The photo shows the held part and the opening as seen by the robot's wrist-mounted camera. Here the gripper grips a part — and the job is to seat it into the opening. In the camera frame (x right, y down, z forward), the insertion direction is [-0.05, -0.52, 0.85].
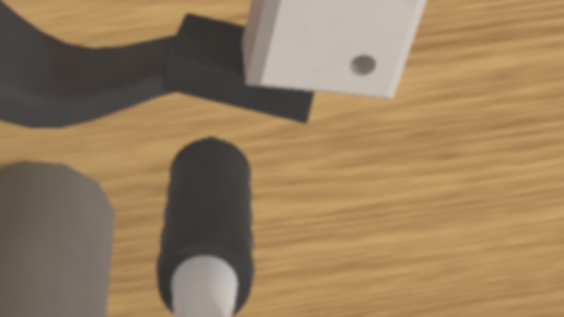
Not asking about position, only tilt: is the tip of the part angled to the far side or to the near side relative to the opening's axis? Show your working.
Tip at x=211, y=147
30 mm back along its center line: x=205, y=259
If it were straight, that would be at x=216, y=312
The difference has a component of 45.2 px to the near side
At about 5.12 px/mm, that's 45.2 / 5.12 = 8.8 mm
Its back end leans asin(8.8 / 30) = 17° that way, so its tip points to the far side
=> far side
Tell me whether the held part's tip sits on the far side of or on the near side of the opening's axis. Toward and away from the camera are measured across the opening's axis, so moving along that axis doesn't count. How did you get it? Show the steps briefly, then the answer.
Tip at x=211, y=147, opening at x=362, y=65
Gap along the axis ≈ 24.3 mm
Pushed straight in, it lands at x=209, y=52
Its miss has a component of 35.0 px to the near side
Scale that way ≈ 4.2 px/mm
Offset = 35.0 / 4.2 = 8.3 mm
=> near side
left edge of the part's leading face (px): x=200, y=148
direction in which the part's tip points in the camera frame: [-0.01, -0.25, 0.97]
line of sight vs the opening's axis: 41°
